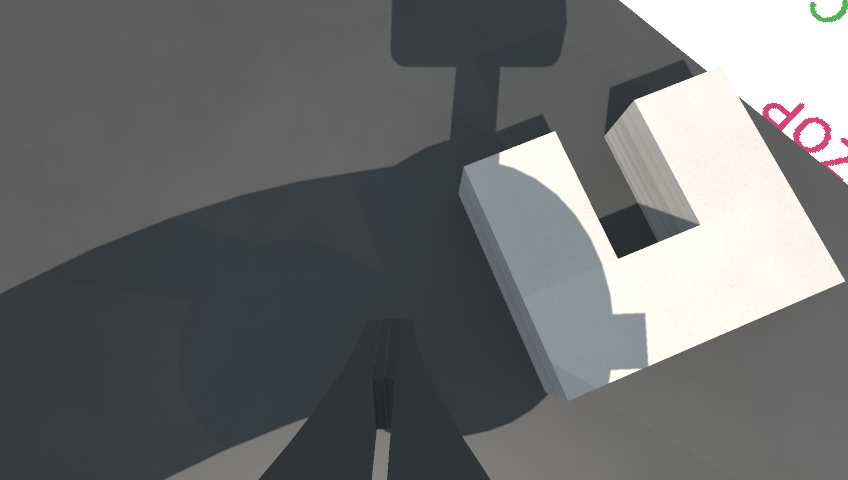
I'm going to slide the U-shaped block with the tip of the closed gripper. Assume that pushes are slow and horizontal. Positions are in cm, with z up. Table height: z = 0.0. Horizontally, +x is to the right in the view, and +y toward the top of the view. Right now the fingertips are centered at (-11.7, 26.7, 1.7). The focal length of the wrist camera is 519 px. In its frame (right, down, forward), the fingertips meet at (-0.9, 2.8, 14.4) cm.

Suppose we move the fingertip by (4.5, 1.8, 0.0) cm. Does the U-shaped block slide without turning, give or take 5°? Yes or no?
Yes
